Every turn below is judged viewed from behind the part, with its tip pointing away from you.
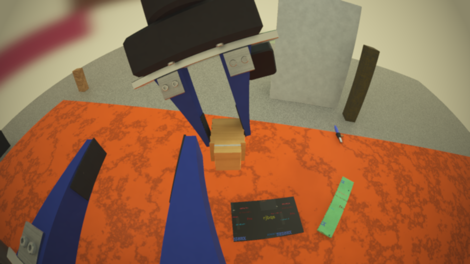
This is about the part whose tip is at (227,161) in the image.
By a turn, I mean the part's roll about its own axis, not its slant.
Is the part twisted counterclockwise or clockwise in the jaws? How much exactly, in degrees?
18° counterclockwise
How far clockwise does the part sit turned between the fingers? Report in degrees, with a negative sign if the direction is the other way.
-18
